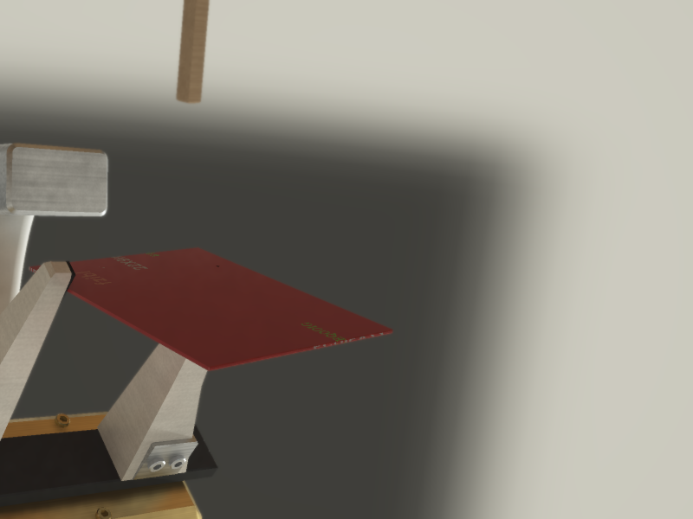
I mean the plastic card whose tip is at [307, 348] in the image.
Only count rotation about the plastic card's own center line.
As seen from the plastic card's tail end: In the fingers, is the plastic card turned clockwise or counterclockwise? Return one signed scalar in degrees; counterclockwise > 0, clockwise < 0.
-8
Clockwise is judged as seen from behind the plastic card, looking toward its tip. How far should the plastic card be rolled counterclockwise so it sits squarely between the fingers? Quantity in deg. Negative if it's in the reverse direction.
8
